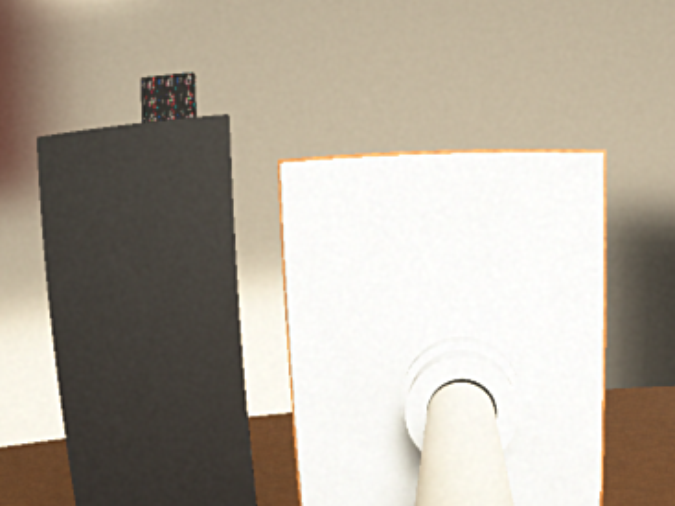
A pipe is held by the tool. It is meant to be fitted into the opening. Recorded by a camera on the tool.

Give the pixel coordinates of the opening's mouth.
(461, 413)
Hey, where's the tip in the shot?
(460, 416)
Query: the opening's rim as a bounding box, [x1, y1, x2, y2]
[426, 378, 497, 447]
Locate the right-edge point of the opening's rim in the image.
(497, 412)
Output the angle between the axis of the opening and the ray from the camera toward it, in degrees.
12
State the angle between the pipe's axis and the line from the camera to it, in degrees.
13
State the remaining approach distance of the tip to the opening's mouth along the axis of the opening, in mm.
Can't tell exactly from nearly end-on: about 0 to 22 mm. A side view would help.
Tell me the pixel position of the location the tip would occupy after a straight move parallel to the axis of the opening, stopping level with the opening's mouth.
(460, 413)
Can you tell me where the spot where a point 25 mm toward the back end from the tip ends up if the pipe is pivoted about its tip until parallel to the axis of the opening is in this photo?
(461, 441)
